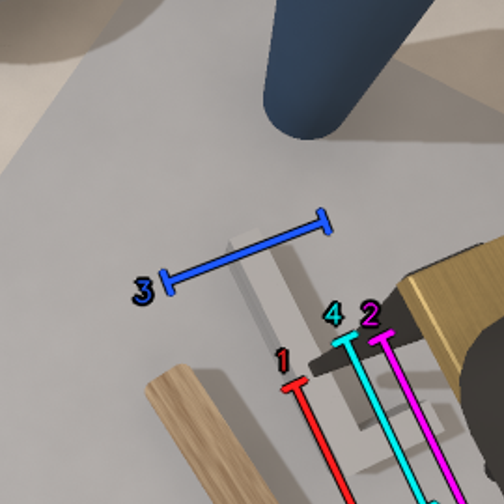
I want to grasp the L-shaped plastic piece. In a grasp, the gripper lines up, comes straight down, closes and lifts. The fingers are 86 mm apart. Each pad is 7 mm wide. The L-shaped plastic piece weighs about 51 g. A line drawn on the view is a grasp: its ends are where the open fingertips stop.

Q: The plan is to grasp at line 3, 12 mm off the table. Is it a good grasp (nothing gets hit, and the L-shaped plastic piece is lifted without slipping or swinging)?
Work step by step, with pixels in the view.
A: Open fingertips: (167, 282) and (324, 221)
Way in: clear.
The fingers overlap it by 13 mm from their tips.
Width at the pads: 14 mm
Once gripped, the pads press on it head-on.
Weight: about 51 g
Center of mass: (314, 368), 67 mm horizontally from the middle of where it's gripped
The pads can hold that.
Answer: Yes.
